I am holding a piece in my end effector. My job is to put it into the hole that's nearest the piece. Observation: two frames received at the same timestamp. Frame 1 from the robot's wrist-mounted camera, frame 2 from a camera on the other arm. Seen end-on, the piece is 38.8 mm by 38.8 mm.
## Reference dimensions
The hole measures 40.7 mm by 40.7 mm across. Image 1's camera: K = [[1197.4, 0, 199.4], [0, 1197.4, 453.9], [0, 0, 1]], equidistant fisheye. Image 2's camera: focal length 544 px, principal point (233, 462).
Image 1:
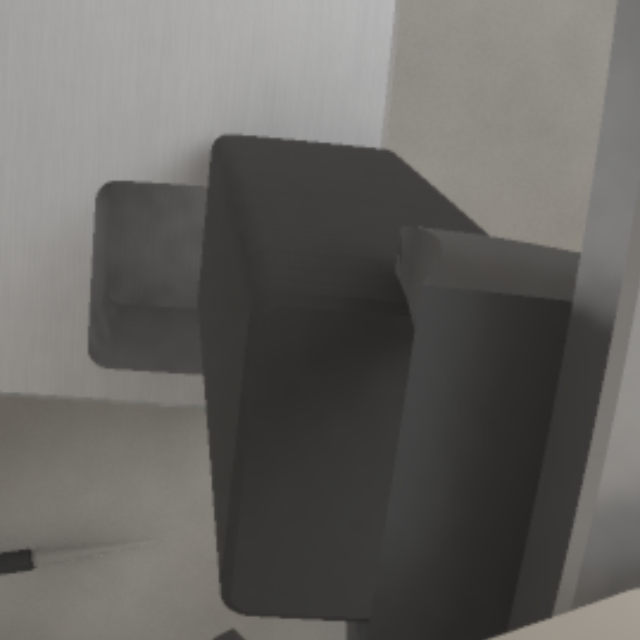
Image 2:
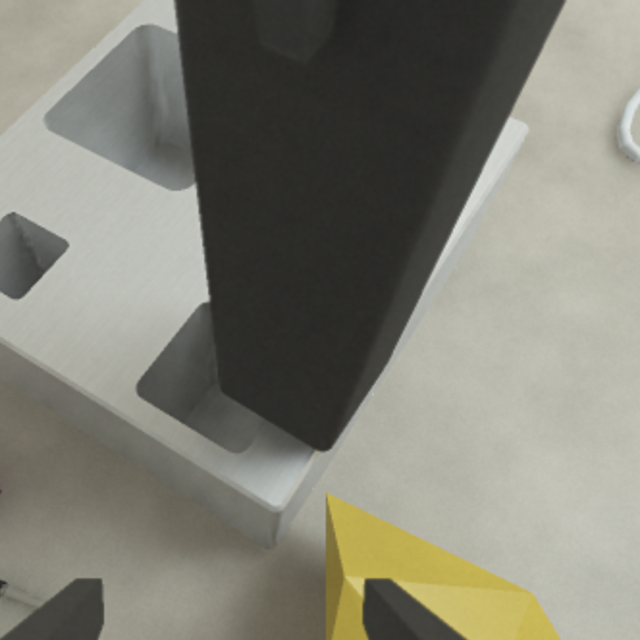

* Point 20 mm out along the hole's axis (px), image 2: (218, 337)

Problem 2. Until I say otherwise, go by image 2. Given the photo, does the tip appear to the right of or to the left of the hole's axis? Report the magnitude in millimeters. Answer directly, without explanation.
Right, 25 mm
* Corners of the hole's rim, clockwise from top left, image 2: (205, 297), (313, 355), (241, 459), (129, 391)
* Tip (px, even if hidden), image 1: (297, 232)
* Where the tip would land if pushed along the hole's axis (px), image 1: (297, 231)

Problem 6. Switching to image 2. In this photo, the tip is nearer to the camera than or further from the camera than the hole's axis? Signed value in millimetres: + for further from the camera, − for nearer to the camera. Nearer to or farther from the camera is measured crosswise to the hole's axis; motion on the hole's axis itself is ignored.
0

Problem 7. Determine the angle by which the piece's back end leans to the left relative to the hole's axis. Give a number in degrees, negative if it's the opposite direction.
0
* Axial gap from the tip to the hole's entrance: 2 mm

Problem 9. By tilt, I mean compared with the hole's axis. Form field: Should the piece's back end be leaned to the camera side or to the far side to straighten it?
The back end should be leaned 2° to the far side.

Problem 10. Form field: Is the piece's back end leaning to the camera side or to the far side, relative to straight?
The back end leans 2° to the camera side.

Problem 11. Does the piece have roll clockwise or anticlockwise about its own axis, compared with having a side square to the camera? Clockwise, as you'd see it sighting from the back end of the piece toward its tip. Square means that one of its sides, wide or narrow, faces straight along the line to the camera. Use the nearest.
Clockwise
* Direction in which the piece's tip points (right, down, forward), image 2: [0.03, 0.32, 0.95]
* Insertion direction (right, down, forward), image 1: [-0.01, -0.37, 0.93]
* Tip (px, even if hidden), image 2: (304, 373)
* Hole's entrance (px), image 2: (222, 373)
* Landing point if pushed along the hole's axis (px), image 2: (303, 376)
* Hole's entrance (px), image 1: (188, 281)
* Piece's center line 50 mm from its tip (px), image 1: (328, 298)
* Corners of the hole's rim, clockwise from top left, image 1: (96, 179), (294, 193), (276, 380), (86, 367)

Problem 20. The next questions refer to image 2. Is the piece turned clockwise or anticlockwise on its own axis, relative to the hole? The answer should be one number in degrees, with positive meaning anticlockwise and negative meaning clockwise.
-1
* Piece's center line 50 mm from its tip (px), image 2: (326, 264)
